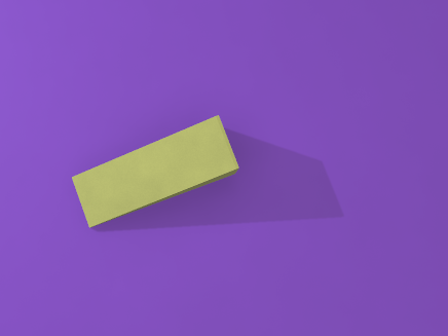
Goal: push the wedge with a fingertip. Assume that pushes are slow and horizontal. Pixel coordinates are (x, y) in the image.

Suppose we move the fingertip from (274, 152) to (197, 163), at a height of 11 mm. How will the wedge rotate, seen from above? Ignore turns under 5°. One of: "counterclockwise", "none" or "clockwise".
none
